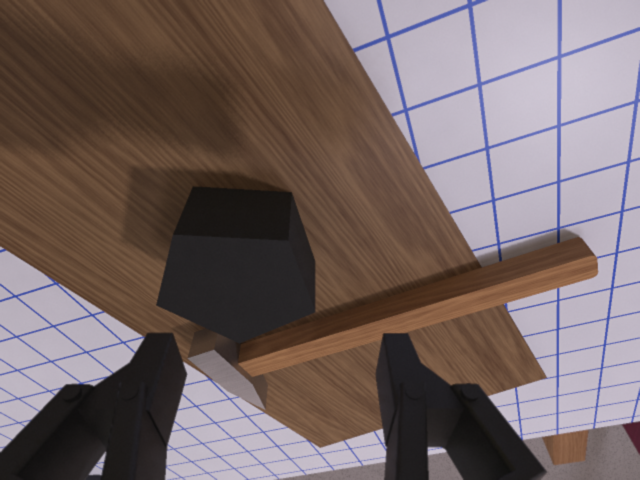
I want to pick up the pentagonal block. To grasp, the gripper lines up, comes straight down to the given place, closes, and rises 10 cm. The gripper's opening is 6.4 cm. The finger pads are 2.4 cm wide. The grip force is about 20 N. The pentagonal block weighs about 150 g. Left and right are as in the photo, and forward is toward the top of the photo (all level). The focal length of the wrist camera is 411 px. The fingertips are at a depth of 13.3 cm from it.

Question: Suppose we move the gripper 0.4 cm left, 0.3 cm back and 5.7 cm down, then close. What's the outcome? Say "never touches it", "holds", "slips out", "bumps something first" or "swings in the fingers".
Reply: never touches it

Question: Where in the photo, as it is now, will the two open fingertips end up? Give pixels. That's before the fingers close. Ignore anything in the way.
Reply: (205, 245) and (353, 246)

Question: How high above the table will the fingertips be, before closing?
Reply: 4.1 cm
